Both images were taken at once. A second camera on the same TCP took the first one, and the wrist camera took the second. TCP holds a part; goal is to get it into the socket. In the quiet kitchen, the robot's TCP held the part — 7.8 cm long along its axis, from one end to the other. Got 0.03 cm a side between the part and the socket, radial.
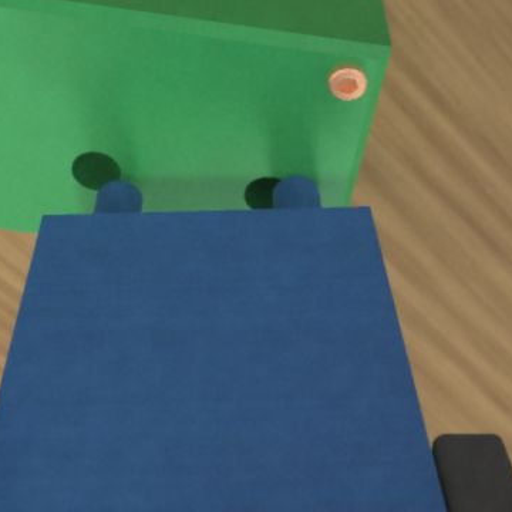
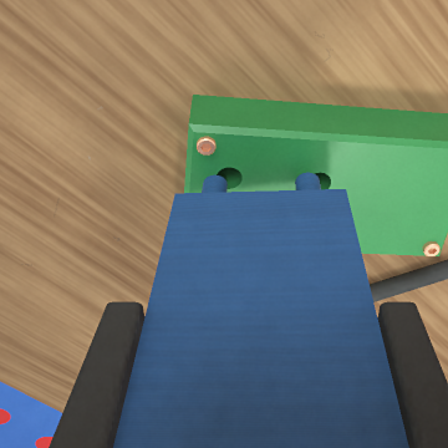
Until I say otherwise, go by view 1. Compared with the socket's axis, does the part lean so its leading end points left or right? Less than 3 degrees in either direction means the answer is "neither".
Left

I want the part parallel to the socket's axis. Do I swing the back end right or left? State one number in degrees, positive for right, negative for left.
-4

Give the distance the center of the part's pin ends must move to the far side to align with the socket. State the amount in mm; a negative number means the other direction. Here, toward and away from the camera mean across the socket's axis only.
-0.3

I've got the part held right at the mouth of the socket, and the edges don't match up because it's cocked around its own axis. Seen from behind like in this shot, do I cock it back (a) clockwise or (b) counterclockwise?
a

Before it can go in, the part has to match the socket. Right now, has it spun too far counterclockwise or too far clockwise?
counterclockwise

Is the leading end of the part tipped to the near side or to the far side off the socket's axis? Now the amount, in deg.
3 degrees to the far side
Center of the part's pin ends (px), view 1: x=207, y=194
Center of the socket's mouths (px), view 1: x=182, y=183
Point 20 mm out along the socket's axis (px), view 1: x=168, y=281
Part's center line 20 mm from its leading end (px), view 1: x=207, y=290
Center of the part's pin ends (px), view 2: x=261, y=182
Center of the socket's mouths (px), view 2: x=274, y=180
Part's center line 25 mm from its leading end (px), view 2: x=261, y=247
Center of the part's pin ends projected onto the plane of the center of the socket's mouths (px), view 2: x=260, y=179
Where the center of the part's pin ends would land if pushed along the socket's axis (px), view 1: x=208, y=188

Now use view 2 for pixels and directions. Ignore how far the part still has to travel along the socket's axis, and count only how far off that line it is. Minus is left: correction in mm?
4.0 mm

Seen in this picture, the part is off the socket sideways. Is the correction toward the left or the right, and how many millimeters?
Toward the right, 4.0 mm
